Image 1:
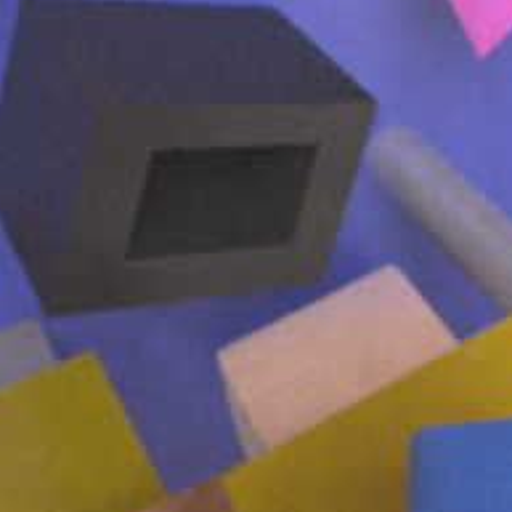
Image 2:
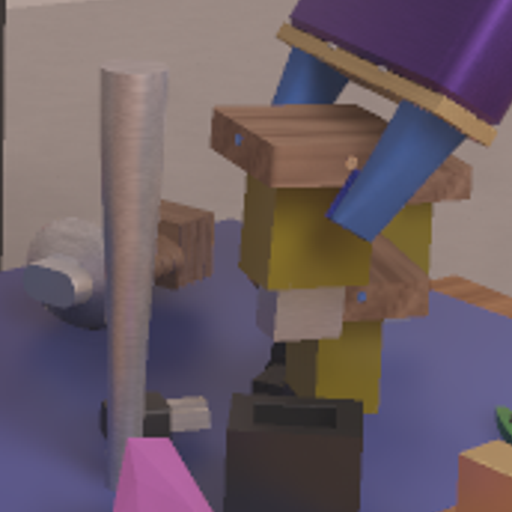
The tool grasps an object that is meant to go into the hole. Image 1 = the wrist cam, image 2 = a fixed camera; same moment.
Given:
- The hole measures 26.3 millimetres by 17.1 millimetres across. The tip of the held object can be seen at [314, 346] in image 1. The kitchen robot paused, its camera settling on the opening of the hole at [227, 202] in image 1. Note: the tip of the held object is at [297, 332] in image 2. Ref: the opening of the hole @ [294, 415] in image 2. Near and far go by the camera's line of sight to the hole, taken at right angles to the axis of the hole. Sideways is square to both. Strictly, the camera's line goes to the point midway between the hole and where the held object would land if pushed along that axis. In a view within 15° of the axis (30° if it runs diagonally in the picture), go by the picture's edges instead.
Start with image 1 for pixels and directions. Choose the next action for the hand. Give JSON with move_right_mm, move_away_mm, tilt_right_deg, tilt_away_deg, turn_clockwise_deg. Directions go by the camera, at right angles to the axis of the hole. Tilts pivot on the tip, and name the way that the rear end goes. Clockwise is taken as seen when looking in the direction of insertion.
{"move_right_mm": 2.2, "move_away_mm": -2.4, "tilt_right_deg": 3, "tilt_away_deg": 1, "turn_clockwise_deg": 26}
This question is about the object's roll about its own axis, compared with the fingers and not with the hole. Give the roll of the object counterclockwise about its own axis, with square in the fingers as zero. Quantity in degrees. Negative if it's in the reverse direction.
-1
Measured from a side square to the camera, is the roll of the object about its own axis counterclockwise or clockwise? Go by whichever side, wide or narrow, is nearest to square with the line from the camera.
Clockwise
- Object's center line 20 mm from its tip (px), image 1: [394, 468]
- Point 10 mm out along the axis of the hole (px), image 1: [259, 243]
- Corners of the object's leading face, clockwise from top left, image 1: [218, 350], [388, 265], [399, 342], [239, 428]
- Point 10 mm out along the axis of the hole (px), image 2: [295, 385]
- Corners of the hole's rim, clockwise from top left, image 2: [254, 402], [335, 407], [334, 427], [252, 423]
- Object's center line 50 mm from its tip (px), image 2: [311, 182]
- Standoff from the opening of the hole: 27 mm
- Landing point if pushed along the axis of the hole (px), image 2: [294, 411]
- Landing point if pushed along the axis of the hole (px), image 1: [222, 222]
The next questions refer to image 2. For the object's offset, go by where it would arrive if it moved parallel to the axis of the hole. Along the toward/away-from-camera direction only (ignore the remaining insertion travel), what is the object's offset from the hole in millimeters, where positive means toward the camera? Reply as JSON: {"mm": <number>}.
{"mm": -3}
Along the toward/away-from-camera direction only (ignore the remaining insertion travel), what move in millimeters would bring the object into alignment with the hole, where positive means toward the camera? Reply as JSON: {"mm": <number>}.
{"mm": 3}
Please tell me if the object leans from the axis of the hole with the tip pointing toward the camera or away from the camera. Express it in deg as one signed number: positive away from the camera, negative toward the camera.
-1
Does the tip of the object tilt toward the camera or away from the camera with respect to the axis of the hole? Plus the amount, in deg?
Toward, 1°
